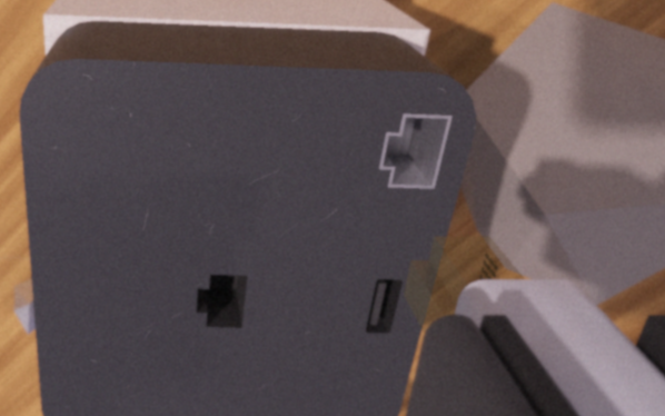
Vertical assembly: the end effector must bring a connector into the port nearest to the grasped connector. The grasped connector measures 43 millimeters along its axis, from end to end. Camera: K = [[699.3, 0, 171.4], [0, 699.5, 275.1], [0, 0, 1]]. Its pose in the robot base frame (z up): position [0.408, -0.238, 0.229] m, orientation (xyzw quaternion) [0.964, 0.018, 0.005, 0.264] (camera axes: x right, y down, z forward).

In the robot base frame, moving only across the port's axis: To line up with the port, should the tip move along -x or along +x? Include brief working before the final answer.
Move right ≈ 8.2 mm, along [1.00, 0.04, 0.00]
Move down in the image ≈ -1.0 mm, along [0.04, -1.00, 0.00]
x: 8.2 × 1.0 + -1.0 × 0.04 = 8.2 mm
Answer: +x

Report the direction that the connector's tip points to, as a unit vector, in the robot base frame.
[0.00, 0.00, -1.00]

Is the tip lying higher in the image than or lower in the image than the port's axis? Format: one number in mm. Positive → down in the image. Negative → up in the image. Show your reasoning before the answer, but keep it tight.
Tip at [451, 277], port at [419, 152]
Gap along the axis ≈ 40.6 mm
Pushed straight in, it lands at [370, 157]
Its miss has a component of 5.4 px down in the image
Scale that way ≈ 5.55 px/mm
Offset = 5.4 / 5.55 = 1.0 mm
Answer: 1.0

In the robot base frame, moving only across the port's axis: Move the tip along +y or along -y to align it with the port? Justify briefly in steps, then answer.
Move right ≈ 8.2 mm, along [1.00, 0.04, 0.00]
Move down in the image ≈ -1.0 mm, along [0.04, -1.00, 0.00]
y: 8.2 × 0.04 + -1.0 × -1.0 = 1.3 mm
Answer: +y

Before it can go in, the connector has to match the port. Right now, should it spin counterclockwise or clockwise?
clockwise

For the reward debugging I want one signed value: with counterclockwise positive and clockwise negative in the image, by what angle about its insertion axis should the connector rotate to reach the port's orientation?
-2°

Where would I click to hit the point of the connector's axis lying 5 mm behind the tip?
[465, 298]

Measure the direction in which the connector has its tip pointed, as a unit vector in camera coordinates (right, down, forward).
[0.00, -0.51, 0.86]

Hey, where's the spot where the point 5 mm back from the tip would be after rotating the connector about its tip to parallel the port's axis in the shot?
[465, 298]
